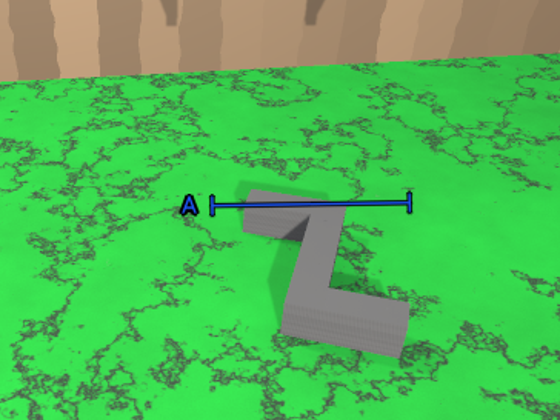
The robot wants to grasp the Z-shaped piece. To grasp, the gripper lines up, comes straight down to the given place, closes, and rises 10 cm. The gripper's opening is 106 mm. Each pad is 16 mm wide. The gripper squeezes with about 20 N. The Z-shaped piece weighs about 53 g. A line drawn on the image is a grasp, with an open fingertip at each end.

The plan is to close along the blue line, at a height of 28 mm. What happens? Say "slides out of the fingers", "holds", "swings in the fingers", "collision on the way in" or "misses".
misses
